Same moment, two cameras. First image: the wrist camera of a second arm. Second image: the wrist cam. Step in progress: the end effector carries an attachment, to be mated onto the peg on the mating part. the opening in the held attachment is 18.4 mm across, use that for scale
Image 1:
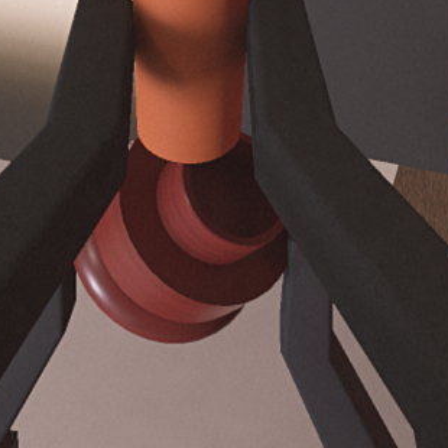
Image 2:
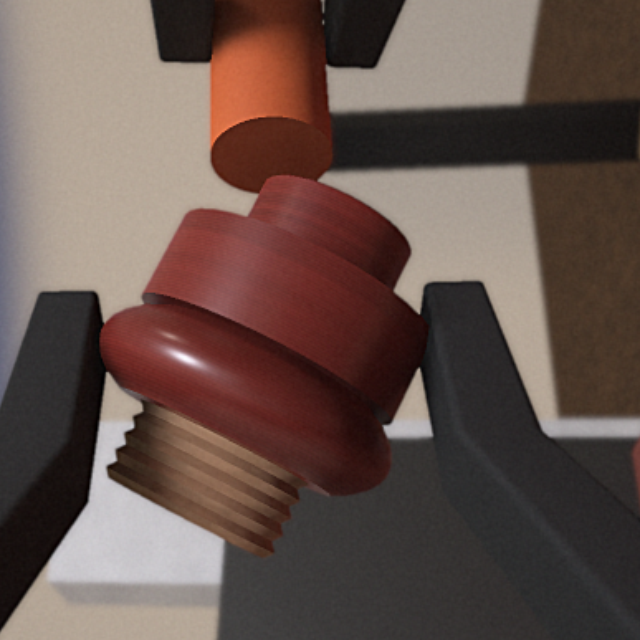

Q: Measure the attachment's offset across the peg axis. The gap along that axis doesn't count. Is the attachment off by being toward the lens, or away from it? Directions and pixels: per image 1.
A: Toward the lens, 1.9 mm.
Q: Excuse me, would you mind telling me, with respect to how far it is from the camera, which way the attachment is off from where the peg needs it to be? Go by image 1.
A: Too near the camera
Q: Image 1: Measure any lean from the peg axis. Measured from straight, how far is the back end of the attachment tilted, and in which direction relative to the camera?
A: 18°, away from the camera
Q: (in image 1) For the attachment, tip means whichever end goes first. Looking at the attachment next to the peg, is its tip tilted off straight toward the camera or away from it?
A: Its tip is tilted off toward the camera.
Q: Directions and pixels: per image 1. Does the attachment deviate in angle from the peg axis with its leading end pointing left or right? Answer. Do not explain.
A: Right
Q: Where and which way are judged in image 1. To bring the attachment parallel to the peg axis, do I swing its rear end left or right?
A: Right
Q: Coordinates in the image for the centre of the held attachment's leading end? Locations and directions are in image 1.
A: [237, 185]
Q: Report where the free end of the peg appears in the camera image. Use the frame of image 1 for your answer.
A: [189, 126]
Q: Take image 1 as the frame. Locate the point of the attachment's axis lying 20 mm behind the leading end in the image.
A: [184, 223]
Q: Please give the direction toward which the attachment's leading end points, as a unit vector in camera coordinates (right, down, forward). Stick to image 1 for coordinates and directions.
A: [0.46, -0.50, -0.74]
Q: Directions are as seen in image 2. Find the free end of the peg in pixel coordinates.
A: [271, 158]
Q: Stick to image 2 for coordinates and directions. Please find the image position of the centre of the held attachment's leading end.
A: [338, 218]
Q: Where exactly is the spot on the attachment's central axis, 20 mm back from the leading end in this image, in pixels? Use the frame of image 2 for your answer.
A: [270, 351]
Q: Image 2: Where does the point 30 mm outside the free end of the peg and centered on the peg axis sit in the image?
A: [277, 348]
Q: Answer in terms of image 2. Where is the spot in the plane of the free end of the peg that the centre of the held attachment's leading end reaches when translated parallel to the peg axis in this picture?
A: [333, 149]
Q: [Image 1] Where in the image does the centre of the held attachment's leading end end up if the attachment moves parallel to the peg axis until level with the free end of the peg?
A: [240, 135]
